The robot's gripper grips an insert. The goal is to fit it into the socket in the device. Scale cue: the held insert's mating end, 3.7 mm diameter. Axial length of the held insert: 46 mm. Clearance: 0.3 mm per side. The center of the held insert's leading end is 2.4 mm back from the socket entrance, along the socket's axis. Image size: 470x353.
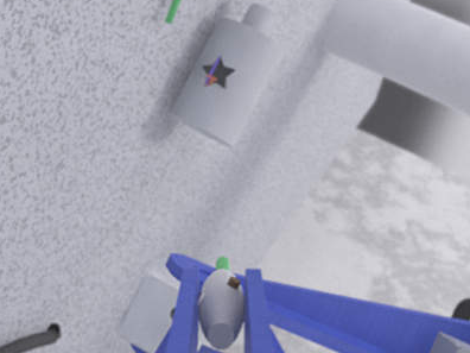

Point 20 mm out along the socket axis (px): (170, 335)
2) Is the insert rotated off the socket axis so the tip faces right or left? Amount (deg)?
Left, 1 deg
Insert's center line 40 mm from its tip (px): (221, 324)
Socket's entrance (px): (177, 314)
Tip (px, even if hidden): (222, 262)
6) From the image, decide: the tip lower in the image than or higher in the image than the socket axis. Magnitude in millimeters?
Higher, 14.9 mm
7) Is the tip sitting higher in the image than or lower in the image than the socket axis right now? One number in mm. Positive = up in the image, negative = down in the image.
14.9
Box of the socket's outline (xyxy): [170, 306, 184, 322]
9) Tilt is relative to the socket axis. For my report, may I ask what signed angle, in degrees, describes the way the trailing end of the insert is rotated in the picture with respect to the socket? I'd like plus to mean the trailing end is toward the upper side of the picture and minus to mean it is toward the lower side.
-9°
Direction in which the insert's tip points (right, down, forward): [0.01, 0.01, 1.00]
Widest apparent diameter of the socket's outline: 16 px
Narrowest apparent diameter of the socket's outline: 15 px
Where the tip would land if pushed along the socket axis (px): (222, 260)
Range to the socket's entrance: 21.2 cm
